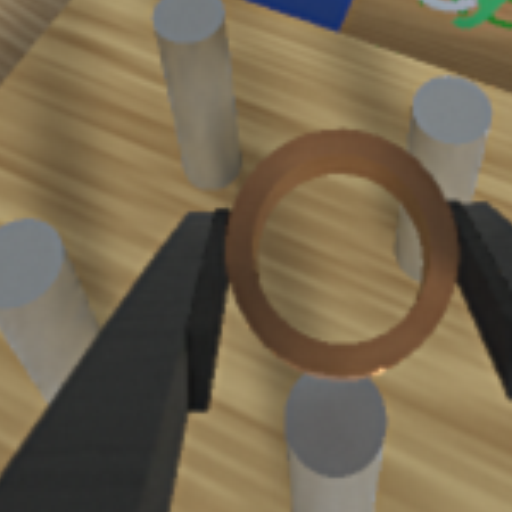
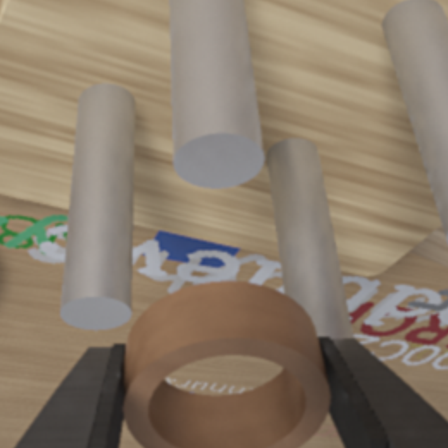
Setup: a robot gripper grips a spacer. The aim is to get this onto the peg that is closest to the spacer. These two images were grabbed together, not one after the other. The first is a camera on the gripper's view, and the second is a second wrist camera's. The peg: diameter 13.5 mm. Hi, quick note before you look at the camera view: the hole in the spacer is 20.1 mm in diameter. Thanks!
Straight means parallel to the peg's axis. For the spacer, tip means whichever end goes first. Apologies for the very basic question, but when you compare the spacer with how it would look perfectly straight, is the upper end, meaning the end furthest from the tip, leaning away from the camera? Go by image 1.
No

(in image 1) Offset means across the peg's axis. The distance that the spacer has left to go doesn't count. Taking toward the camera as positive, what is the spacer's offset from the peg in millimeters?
-10.6 mm

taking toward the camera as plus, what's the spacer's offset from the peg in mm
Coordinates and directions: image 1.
-10.6 mm

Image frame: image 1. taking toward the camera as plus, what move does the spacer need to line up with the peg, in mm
+10.6 mm
